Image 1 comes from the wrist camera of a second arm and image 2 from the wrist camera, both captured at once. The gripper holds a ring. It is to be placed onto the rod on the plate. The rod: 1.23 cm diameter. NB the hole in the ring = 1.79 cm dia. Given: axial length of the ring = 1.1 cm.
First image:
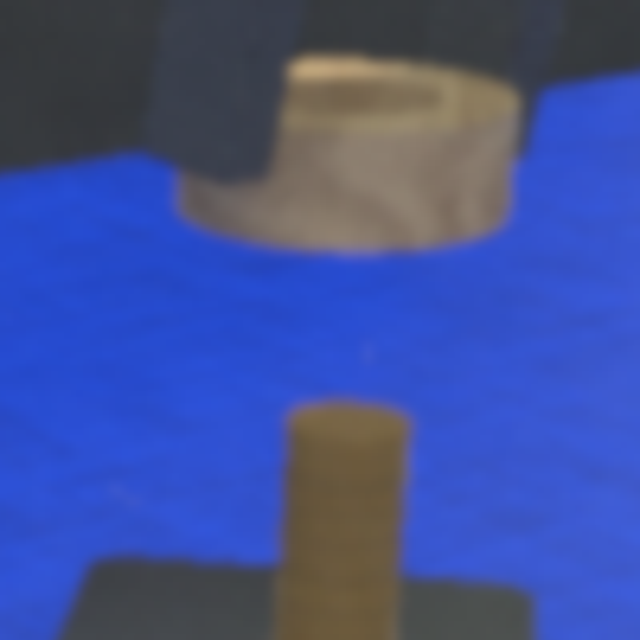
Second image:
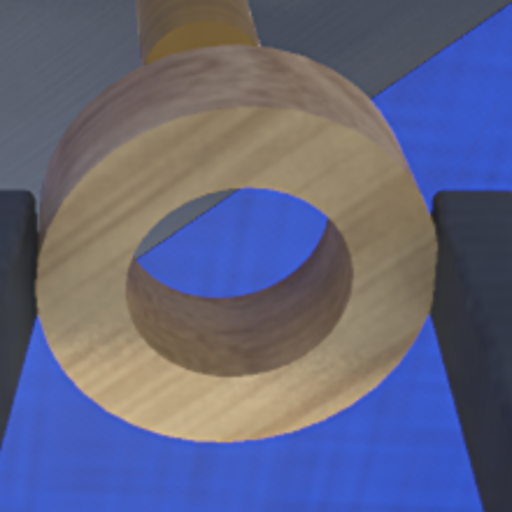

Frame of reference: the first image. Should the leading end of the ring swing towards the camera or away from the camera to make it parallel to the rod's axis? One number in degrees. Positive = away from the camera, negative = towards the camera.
-0.3
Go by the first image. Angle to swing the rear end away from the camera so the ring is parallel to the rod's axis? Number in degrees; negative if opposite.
0.3
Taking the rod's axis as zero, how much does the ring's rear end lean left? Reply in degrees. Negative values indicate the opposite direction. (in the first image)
0.1
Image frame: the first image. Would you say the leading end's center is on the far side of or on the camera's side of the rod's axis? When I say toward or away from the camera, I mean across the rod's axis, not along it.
far side
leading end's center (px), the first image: (340, 211)
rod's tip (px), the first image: (348, 420)
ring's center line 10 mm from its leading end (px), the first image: (347, 106)
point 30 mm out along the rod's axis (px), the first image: (369, 113)
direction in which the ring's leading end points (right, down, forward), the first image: [0.01, 0.91, 0.42]
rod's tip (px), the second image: (205, 78)
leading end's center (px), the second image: (225, 211)
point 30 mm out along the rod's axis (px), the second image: (237, 248)
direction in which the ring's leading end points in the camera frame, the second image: [-0.11, -0.46, 0.88]
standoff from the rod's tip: 20 mm
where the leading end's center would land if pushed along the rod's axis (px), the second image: (205, 102)
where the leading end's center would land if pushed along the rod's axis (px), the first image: (327, 413)
